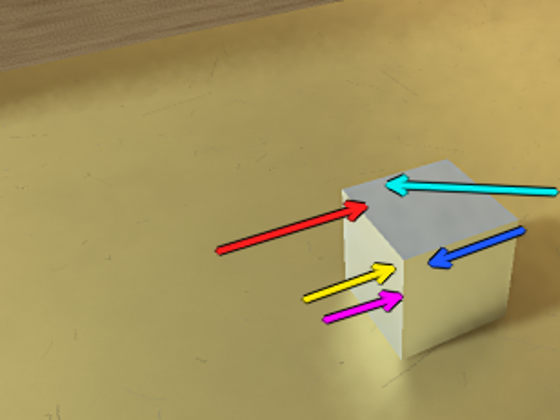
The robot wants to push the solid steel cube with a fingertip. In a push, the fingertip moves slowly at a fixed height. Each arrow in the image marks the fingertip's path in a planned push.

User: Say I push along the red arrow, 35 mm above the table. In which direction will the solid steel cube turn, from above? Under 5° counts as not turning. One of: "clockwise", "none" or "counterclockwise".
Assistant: clockwise
